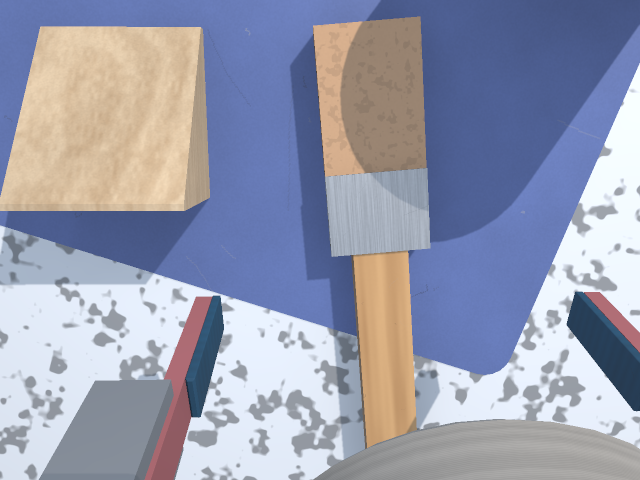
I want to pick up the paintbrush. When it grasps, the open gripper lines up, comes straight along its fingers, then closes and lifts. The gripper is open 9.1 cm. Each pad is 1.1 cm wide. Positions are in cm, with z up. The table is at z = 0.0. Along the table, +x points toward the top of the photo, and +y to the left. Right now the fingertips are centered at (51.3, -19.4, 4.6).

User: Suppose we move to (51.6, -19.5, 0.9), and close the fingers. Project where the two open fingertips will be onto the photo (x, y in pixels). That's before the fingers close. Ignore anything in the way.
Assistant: (246, 266) and (517, 264)

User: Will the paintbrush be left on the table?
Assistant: No

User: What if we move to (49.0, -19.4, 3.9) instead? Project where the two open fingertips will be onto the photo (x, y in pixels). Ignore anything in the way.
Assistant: (230, 379) and (547, 374)

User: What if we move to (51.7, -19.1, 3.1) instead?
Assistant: (220, 281) and (532, 277)
